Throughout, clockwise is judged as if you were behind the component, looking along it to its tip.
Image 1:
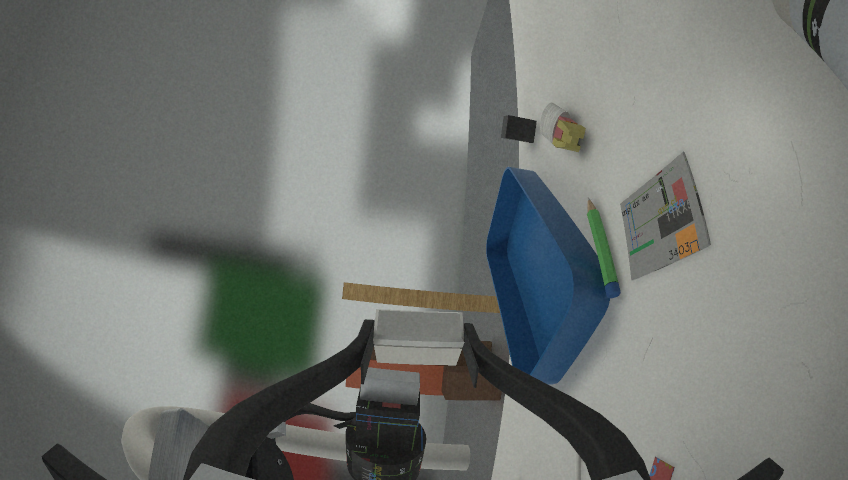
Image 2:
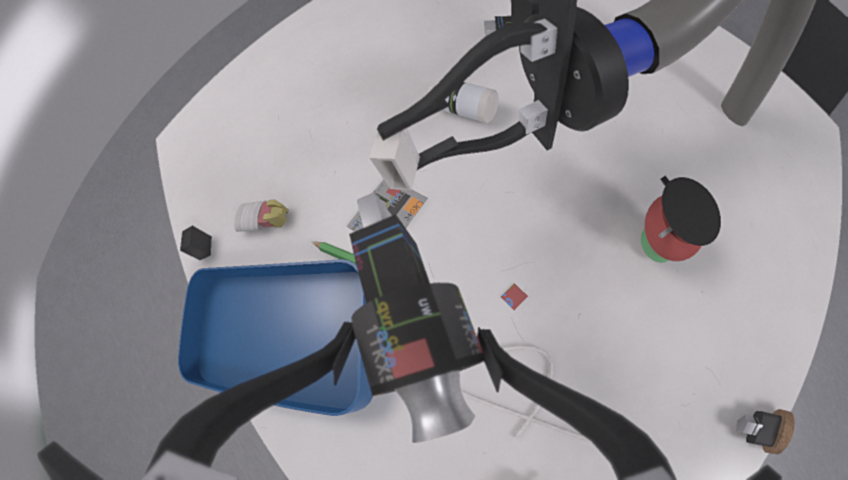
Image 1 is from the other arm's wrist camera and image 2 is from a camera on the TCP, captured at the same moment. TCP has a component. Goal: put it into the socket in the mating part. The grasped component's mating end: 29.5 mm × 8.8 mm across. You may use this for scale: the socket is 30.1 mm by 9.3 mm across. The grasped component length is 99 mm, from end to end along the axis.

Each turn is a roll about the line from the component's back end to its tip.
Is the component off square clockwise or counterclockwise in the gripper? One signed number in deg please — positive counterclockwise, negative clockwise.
18
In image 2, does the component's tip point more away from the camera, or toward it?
away
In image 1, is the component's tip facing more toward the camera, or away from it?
toward
